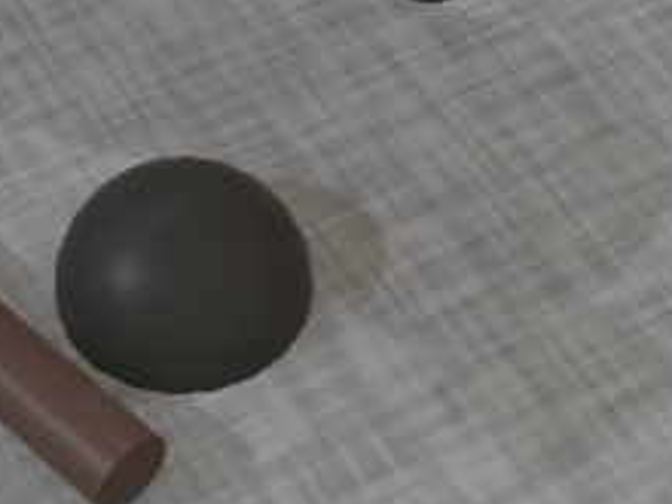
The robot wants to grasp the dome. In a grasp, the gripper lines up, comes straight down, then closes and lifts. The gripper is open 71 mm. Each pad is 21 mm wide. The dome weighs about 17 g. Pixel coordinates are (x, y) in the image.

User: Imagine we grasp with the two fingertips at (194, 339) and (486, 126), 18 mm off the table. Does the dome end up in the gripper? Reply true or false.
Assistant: false
